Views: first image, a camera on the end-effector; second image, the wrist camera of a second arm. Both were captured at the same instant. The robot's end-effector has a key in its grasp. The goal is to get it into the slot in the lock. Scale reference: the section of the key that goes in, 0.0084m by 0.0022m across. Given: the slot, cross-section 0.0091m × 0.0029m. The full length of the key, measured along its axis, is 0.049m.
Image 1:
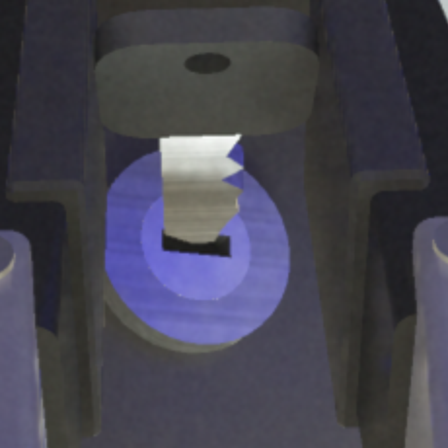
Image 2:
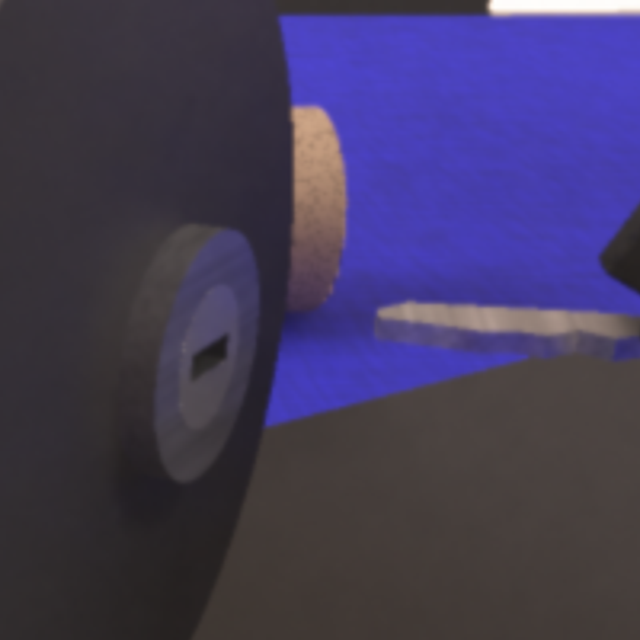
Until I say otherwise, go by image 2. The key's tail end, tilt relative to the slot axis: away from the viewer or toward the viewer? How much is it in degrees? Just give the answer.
21° away

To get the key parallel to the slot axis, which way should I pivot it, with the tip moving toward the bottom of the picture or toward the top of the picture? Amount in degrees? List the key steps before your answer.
Tip at (376, 324)
20 mm back along its center line: (595, 336)
If it were straight, that would be at (590, 359)
The difference has a component of 25.2 px toward the top of the picture
At about 10.94 px/mm, that's 25.2 / 10.94 = 2.3 mm
Its tail end leans asin(2.3 / 20) = 7° that way, so its tip points toward the bottom of the picture
Answer: 7° up

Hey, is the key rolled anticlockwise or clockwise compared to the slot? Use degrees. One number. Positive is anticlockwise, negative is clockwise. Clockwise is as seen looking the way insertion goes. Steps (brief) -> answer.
Across its tip, its midline runs from (375, 335) to (378, 313)
Matched to the slot, that would run from (375, 335) to (378, 313)
So it's rolled about 0°
Answer: 0

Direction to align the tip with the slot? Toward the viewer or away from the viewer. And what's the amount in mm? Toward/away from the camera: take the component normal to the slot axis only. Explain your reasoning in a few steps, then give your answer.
Image 2: tip at (376, 324), slot at (209, 357)
Image 1: tip at (202, 232), slot at (196, 243)
Let g be the gap along the axis, d the offset away from image 2's camera, and s the offset downward in image 2
s ≈ -5.8 mm
In image 2 it looks 15.0 mm out along the axis: 0.94 g + 0.35 d + 0.01 s = 15.0
In image 1 it looks -0.5 mm across the axis (down is positive): -0.88 d - 0.48 s = -0.5
Solving: g = 14.6 mm, d = 3.7 mm
Answer: 3.7 mm toward

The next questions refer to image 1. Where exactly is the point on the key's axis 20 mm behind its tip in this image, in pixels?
(203, 163)

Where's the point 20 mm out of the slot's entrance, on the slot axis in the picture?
(264, 184)

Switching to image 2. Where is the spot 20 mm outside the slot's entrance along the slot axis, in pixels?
(408, 393)

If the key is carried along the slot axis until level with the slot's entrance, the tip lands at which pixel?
(234, 301)

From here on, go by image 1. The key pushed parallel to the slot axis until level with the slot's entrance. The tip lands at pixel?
(155, 273)

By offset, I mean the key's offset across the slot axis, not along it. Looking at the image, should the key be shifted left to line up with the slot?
No
